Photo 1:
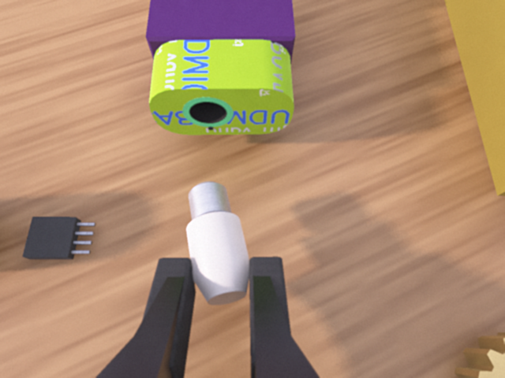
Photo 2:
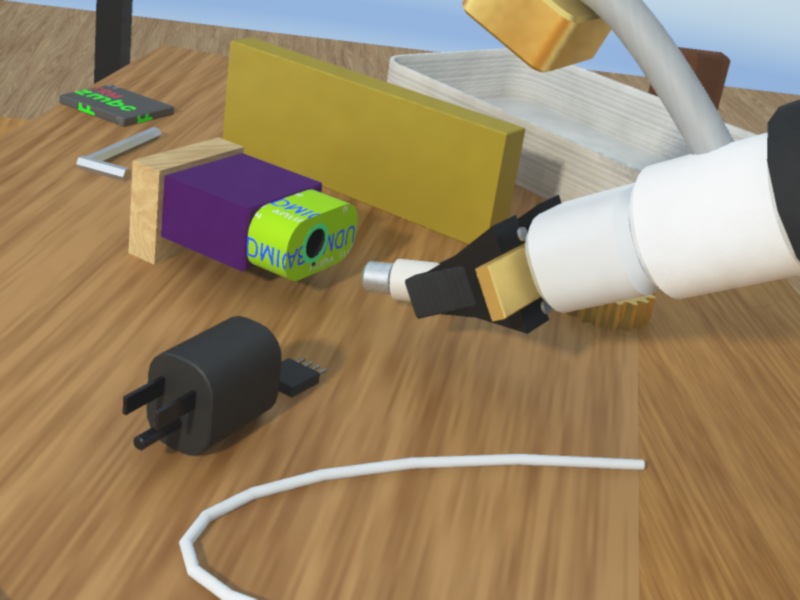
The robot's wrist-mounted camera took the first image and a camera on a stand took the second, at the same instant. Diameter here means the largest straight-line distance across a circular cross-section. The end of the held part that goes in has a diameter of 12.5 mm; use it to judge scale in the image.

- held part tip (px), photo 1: [206, 189]
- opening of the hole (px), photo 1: [208, 113]
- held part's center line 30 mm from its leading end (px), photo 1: [222, 275]
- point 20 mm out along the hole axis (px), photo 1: [206, 164]
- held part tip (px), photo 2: [365, 275]
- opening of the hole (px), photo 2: [315, 243]
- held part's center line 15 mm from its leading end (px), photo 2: [399, 279]
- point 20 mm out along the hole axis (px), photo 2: [354, 259]
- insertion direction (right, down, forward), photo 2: [-0.82, -0.34, 0.45]
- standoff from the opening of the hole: 26 mm
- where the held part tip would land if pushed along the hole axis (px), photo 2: [313, 254]
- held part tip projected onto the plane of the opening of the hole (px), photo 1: [209, 121]

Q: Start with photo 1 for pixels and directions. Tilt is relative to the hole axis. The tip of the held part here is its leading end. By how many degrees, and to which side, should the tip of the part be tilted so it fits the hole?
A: 10° to the right

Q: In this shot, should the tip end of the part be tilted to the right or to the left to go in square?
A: It should be tilted to the right.

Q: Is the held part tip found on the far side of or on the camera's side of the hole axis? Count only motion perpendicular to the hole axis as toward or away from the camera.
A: far side

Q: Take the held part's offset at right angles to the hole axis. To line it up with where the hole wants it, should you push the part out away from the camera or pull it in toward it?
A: Pull in

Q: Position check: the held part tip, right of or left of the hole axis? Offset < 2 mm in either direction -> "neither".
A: neither

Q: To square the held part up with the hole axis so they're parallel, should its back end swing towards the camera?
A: no

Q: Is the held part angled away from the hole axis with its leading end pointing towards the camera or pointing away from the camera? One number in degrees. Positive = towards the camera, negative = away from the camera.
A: -12

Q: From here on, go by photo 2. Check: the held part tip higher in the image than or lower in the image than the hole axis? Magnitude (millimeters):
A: lower, 5 mm

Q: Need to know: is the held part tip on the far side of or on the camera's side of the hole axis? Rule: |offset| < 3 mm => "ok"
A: ok

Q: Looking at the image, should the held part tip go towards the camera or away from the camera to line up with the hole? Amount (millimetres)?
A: towards, 2 mm

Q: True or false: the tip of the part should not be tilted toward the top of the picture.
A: False
